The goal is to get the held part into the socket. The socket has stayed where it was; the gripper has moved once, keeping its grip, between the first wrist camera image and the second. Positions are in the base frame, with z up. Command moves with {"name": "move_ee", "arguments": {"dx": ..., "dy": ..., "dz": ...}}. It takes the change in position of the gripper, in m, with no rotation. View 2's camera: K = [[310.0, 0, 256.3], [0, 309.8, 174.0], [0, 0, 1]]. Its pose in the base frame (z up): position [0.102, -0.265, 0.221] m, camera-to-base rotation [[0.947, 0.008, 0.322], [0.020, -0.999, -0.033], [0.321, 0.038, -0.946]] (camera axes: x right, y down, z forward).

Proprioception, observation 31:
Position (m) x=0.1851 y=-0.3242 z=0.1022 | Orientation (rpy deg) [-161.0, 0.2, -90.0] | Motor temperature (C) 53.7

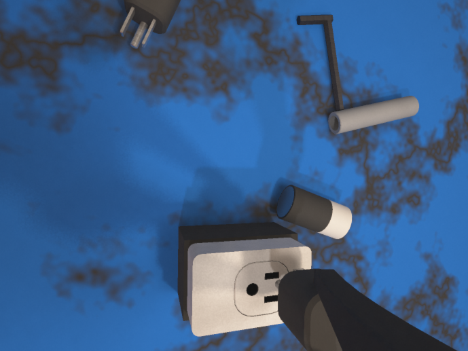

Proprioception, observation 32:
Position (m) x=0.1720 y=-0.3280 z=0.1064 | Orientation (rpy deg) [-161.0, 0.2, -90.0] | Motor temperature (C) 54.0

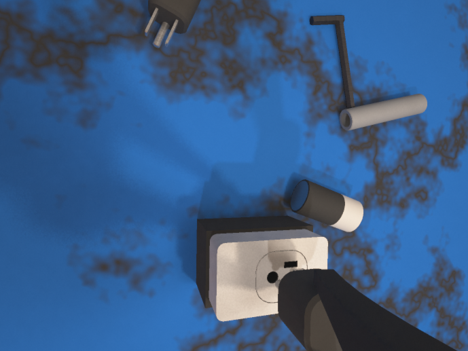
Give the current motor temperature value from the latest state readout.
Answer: 54.0 C

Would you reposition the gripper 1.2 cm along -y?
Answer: {"name": "move_ee", "arguments": {"dx": 0.0000, "dy": -0.0120, "dz": 0.0000}}

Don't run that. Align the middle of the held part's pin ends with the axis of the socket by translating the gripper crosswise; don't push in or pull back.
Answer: {"name": "move_ee", "arguments": {"dx": -0.0001, "dy": 0.0002, "dz": 0.0000}}
